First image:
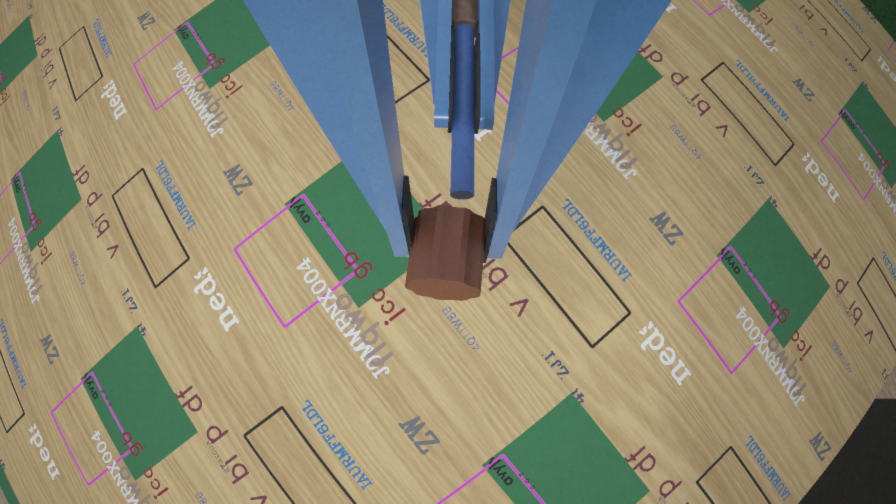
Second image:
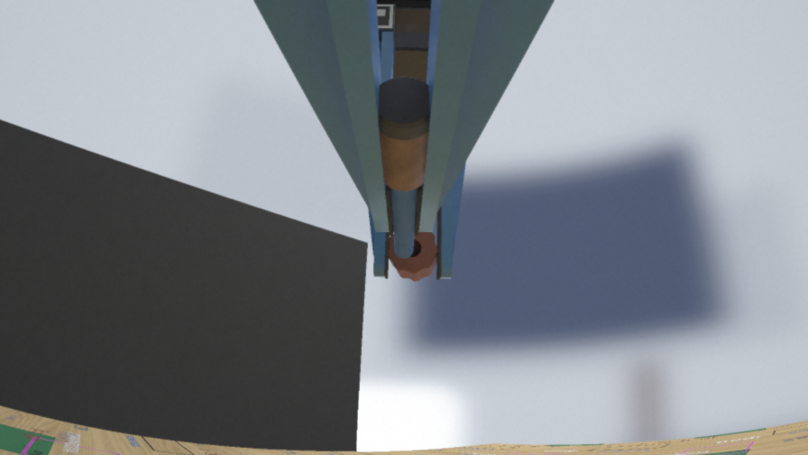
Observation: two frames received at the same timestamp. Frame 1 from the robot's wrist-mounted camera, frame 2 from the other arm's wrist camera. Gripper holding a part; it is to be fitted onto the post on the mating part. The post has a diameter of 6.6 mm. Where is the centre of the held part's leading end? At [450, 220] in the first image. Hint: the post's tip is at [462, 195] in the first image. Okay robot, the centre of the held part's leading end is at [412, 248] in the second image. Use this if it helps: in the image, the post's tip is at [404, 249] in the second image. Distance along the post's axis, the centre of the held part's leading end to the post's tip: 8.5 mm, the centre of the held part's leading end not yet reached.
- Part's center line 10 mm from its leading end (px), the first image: [446, 256]
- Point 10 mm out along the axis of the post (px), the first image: [461, 230]
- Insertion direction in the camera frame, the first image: [0.02, -0.96, 0.27]
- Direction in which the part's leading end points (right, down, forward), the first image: [0.10, -0.93, 0.35]
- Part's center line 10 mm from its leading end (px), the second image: [413, 253]
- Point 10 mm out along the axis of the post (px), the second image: [404, 257]
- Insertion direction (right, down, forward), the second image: [0.00, -0.35, -0.94]
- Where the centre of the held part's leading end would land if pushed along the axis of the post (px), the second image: [412, 240]
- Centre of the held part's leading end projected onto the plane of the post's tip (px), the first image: [451, 190]
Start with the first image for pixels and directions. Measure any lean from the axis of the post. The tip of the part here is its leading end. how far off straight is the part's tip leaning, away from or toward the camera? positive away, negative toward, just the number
+5°
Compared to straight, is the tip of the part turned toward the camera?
No
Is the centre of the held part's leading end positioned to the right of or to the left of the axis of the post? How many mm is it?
3 mm left
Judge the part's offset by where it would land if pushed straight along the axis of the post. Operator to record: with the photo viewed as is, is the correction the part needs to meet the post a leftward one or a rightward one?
Rightward
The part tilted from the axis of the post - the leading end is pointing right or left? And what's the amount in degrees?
4° right
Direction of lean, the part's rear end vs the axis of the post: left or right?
Left
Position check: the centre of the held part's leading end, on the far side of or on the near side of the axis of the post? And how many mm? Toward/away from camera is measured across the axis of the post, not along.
3 mm to the near side
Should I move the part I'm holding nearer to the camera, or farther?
I should move it farther.
